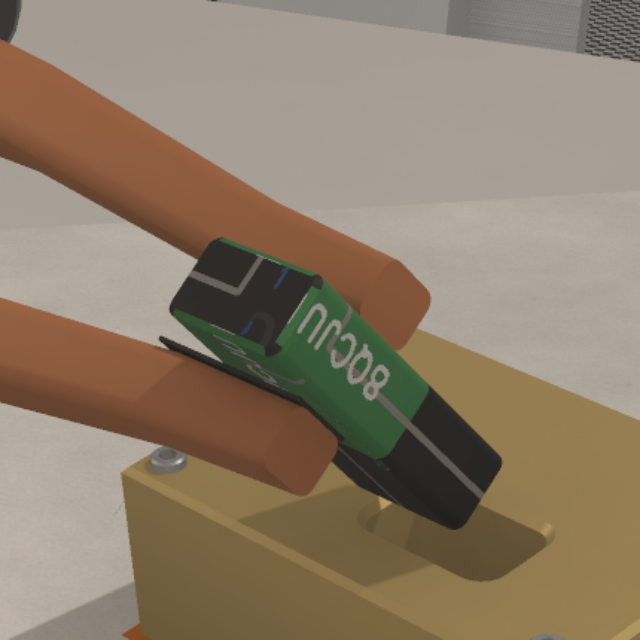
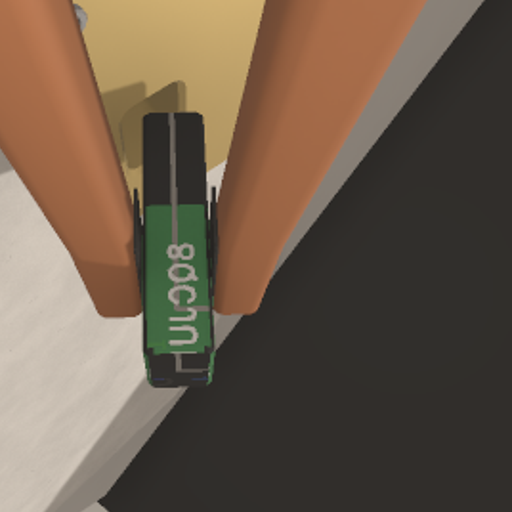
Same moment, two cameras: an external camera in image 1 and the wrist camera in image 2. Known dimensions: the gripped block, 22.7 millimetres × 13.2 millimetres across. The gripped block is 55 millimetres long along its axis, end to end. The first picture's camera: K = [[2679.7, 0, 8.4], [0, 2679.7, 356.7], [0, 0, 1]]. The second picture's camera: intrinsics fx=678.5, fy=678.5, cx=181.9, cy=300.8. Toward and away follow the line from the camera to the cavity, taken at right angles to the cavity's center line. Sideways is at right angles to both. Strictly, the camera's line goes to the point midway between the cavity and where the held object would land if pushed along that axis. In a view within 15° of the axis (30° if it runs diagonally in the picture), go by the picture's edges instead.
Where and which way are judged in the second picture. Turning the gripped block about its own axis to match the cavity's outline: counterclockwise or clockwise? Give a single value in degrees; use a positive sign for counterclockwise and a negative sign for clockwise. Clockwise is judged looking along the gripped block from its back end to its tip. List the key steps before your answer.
Across its tip, its midline runs from (148, 143) to (198, 142)
Matched to the cavity, that would run from (148, 143) to (198, 141)
So it's rolled about 1° clockwise
=> 1
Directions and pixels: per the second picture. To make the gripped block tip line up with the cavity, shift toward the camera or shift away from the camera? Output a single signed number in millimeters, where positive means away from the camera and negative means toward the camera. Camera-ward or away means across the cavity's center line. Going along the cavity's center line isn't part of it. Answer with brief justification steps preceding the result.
The second picture: tip at (173, 142), cavity at (154, 131)
The first picture: tip at (430, 473), cavity at (454, 525)
Let g be the gap along the axis, d the offset away from the second picture's camera, and s the offset to the right in the second picture
s ≈ 1.6 mm
In the second picture it looks 4.6 mm out along the axis: 0.88 g + 0.48 d = 4.6
In the first picture it looks -3.2 mm across the axis (right is positive): 0.92 d + 0.39 s = -3.2
Solving: g = 7.5 mm, d = -4.2 mm
=> 4.2
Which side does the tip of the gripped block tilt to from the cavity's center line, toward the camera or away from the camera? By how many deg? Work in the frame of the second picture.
away, 18°
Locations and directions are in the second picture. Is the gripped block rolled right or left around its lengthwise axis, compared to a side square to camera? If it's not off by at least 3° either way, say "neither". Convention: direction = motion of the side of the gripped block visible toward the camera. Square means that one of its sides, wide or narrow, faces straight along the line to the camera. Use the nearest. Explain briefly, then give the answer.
Across its tip, its midline runs from (148, 143) to (198, 142)
Square to the camera, that would run from (148, 143) to (198, 142)
So it's rolled about 0°
=> neither
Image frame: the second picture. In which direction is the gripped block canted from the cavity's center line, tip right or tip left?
right
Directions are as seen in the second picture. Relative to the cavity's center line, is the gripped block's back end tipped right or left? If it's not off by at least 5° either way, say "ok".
left
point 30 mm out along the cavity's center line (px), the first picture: (446, 355)
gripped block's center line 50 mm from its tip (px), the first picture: (258, 308)
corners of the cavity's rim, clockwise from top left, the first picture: (356, 518), (426, 473), (555, 532), (484, 581)
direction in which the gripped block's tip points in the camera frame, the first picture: [0.58, 0.48, 0.66]
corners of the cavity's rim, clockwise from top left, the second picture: (122, 116), (181, 80), (182, 144), (131, 177)
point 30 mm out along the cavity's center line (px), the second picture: (232, 222)
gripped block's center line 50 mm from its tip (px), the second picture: (178, 349)
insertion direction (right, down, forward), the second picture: [-0.59, -0.75, 0.28]
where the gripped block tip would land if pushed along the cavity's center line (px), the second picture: (154, 120)
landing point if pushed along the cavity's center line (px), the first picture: (432, 514)
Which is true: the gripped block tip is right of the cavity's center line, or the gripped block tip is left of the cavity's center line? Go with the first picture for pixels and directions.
left
